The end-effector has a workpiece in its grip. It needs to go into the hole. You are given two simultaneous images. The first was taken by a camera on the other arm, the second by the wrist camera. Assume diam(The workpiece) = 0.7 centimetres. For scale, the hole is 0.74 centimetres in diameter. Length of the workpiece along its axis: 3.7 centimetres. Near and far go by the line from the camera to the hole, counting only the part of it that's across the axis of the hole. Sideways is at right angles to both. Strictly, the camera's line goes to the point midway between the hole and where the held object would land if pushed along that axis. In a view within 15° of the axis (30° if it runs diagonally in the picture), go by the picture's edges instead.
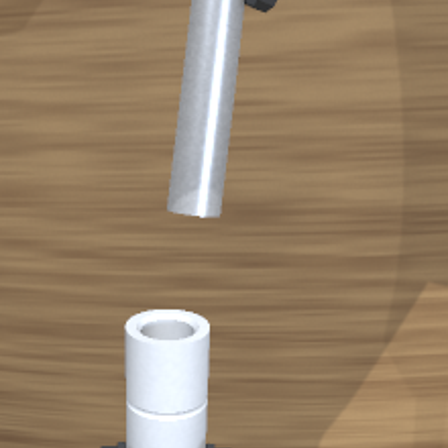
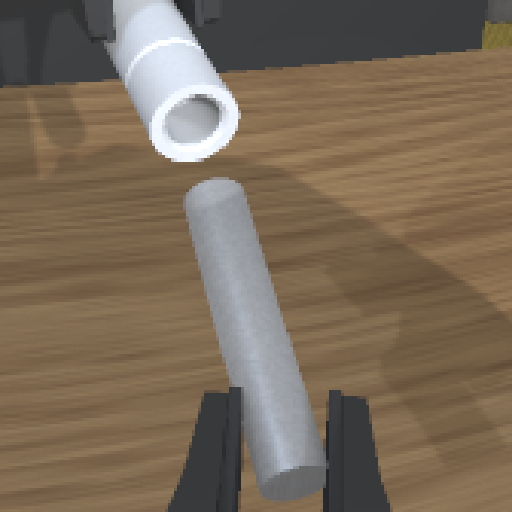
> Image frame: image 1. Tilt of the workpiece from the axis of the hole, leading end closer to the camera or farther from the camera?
closer

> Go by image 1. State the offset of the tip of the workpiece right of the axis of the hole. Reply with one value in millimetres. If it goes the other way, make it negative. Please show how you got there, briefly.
Leading end at (193, 212), hole at (167, 326)
Gap along the axis ≈ 17.1 mm
Pushed straight in, it lands at (190, 331)
Its miss has a component of 23.4 px right
Scale that way ≈ 7.32 px/mm
Offset = 23.4 / 7.32 = 3.2 mm
Answer: 3.2

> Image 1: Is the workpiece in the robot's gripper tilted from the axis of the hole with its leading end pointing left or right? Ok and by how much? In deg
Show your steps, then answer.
Leading end at (193, 212)
20 mm back along its center line: (211, 59)
If it were straight, that would be at (196, 59)
The difference has a component of 16.2 px right
At about 7.85 px/mm, that's 16.2 / 7.85 = 2.1 mm
Its rear end leans asin(2.1 / 20) = 6° that way, so its leading end points left
Answer: left, 6 deg

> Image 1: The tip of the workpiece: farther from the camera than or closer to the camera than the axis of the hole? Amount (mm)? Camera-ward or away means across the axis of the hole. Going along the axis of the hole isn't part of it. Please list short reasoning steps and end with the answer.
Image 1: leading end at (193, 212), hole at (167, 326)
Image 2: leading end at (213, 198), hole at (194, 123)
Let g be the gap along the axis, d the offset away from image 1's camera, and s the offset to the right in image 1
s ≈ 3.2 mm
In image 1 it looks 14.8 mm out along the axis: 0.9 g + 0.43 d - 0.01 s = 14.8
In image 2 it looks 8.5 mm out along the axis: 0.62 g + 0.72 d - 0.32 s = 8.5
Solving: g = 17.3 mm, d = -1.6 mm
Answer: closer, 1.6 mm
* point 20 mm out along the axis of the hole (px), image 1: (169, 187)
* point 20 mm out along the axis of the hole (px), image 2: (248, 218)
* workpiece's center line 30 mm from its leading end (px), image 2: (278, 423)
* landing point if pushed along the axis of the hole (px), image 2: (170, 118)

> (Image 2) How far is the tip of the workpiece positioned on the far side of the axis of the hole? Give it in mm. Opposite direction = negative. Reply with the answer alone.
-2.6

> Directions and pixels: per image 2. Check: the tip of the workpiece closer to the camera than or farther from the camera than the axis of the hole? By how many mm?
closer, 2.6 mm

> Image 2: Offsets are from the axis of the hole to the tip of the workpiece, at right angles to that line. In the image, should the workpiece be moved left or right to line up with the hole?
Right
